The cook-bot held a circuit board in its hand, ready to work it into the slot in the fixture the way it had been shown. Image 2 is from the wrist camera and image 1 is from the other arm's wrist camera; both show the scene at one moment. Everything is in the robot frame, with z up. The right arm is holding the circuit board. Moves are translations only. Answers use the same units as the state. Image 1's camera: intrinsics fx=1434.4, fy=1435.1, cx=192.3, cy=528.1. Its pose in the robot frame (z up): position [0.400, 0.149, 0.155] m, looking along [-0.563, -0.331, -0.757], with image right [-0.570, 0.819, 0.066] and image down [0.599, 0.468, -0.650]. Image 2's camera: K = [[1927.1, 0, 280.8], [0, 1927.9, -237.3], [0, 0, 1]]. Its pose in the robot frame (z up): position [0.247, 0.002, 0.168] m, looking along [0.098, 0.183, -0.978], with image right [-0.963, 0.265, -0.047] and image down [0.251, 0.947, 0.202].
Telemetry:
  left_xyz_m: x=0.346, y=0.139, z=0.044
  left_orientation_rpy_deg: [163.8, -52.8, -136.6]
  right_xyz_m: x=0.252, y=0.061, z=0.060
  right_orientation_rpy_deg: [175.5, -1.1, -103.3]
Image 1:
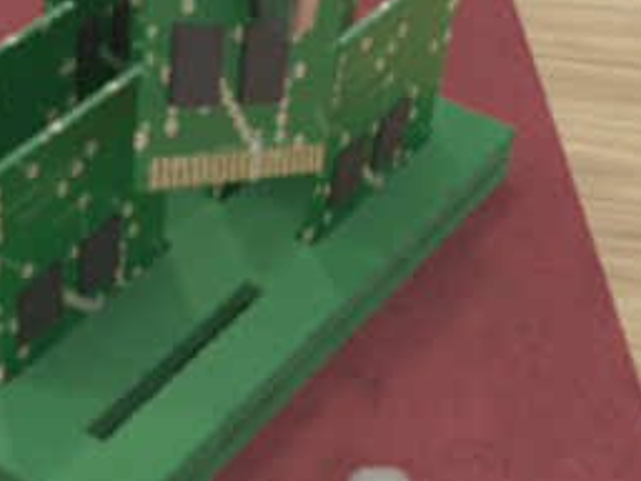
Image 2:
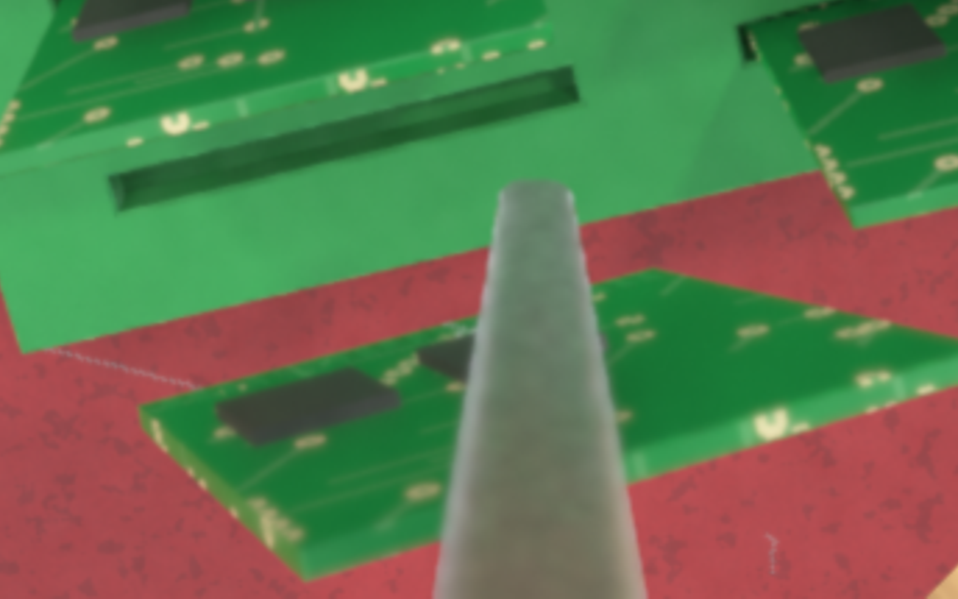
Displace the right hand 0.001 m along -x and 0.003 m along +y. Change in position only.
x=-0.001, y=0.003, z=0.000
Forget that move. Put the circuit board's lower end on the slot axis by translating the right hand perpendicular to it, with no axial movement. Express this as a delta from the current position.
x=0.004, y=-0.004, z=0.000
